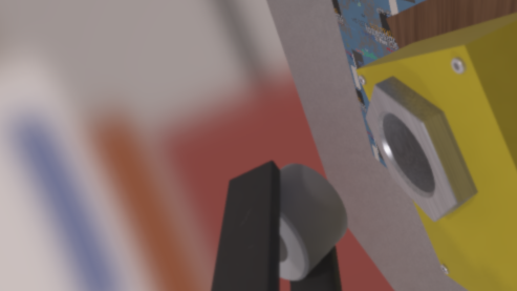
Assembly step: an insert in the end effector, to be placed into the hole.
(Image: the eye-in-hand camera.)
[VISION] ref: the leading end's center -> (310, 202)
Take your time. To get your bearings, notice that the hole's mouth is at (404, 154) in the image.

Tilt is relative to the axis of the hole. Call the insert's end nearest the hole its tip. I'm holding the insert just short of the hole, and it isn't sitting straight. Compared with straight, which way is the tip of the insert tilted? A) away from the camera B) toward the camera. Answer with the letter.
A
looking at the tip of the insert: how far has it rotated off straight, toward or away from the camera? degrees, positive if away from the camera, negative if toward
+29.3°
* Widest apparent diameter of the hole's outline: 90 px
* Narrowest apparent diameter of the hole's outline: 31 px
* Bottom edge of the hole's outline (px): (427, 194)
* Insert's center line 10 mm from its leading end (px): (293, 217)
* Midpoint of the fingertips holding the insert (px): (285, 214)
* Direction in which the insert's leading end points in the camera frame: [0.66, -0.39, 0.65]
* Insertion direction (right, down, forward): [0.89, -0.42, 0.16]
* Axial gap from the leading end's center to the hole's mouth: 43.5 mm
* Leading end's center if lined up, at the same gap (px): (310, 202)
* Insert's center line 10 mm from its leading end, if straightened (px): (287, 214)
